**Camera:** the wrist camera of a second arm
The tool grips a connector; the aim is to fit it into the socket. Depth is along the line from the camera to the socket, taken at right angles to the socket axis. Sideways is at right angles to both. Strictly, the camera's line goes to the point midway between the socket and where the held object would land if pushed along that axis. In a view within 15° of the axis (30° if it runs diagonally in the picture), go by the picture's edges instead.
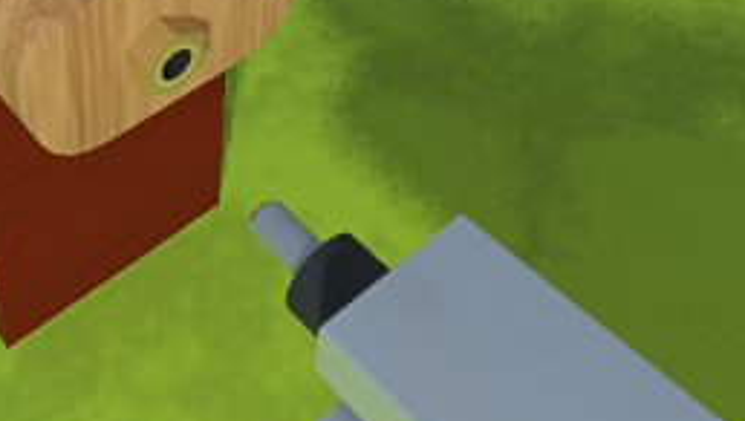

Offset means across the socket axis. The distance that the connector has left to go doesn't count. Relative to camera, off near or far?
Near
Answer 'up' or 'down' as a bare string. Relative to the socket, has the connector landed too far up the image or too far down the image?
down
